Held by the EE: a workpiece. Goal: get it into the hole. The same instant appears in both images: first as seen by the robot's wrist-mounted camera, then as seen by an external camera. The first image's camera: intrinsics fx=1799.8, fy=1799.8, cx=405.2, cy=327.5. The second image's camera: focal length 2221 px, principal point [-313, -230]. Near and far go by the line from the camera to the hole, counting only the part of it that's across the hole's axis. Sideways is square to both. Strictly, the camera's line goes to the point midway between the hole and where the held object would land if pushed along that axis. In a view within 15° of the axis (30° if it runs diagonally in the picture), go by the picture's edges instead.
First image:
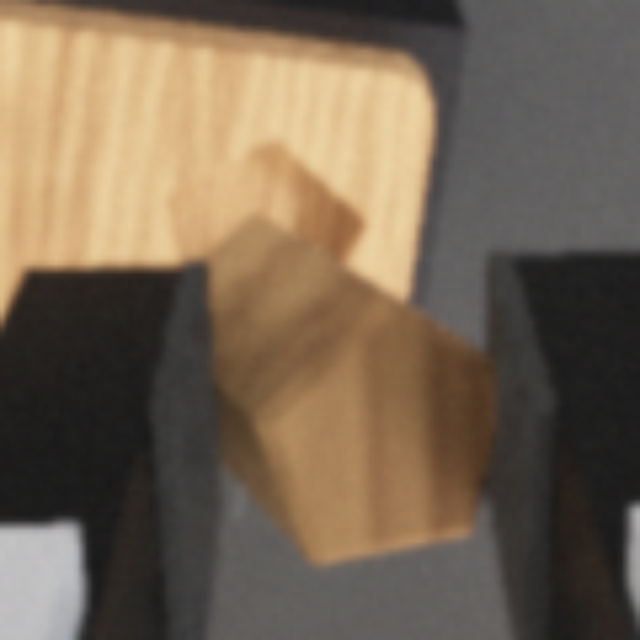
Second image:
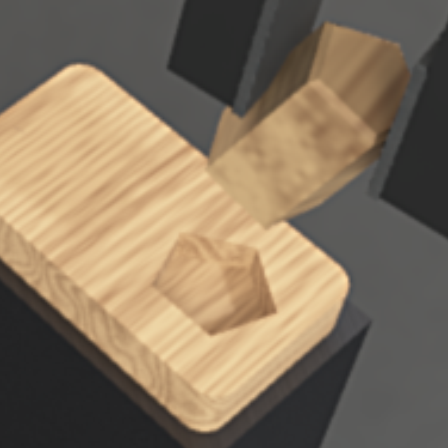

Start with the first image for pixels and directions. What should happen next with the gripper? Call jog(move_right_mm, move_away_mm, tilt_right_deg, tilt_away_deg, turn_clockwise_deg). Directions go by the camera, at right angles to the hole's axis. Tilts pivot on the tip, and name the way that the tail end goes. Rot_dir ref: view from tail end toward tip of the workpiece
jog(-0.4, 1.8, -20, 7, 9)
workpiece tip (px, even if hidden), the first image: [257, 328]
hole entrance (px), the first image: [263, 240]
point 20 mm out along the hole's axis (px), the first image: [256, 301]
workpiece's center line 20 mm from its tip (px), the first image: [329, 387]
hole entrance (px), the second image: [215, 282]
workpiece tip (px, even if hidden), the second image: [257, 171]
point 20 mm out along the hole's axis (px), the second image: [236, 216]
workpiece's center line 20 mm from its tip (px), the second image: [320, 120]
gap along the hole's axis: 32 mm
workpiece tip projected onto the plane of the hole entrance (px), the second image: [223, 278]
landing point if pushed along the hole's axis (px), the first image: [268, 226]
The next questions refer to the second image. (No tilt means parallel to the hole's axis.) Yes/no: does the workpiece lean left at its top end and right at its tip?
no
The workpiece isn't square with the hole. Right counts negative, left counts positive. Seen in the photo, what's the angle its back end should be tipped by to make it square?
21°
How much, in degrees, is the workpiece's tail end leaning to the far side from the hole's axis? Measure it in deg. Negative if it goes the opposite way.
-2
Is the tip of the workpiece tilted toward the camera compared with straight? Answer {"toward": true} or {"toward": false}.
{"toward": false}
